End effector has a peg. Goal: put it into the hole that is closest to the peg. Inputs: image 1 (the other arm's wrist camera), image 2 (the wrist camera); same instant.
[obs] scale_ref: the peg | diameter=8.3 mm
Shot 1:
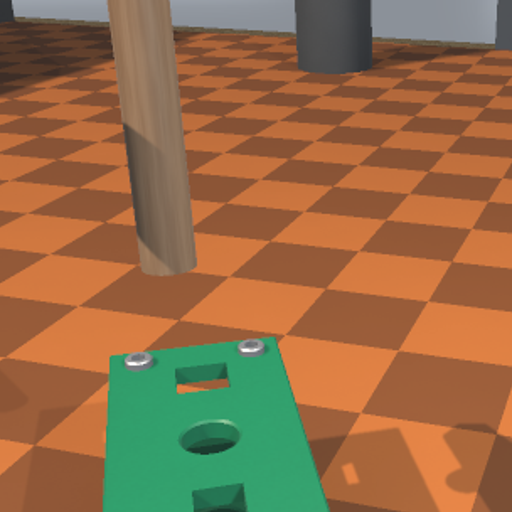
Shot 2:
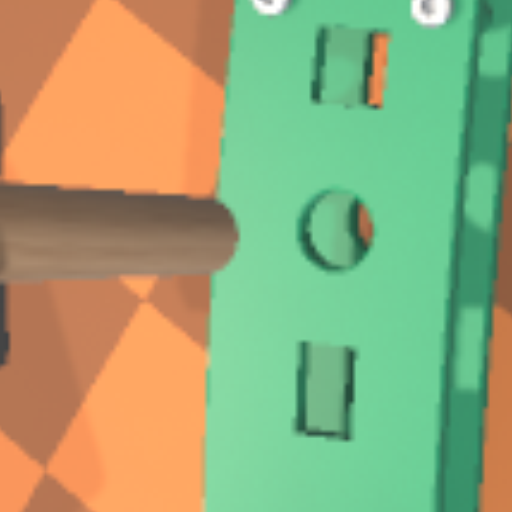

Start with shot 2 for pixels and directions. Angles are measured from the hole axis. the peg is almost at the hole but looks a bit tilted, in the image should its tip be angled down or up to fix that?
its tip should be angled up.
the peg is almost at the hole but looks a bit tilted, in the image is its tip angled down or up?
its tip is angled down.
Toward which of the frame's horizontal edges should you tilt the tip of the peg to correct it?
Toward the top edge
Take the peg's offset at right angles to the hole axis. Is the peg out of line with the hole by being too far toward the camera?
No
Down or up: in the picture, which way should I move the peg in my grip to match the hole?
down
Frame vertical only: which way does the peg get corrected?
Toward the bottom
